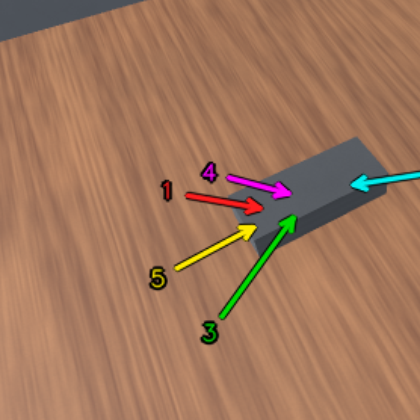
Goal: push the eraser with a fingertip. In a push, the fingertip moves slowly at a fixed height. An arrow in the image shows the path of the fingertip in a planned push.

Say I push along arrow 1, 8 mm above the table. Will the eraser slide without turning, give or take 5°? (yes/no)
no

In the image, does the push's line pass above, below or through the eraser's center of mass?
Below it

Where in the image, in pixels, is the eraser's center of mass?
[310, 194]
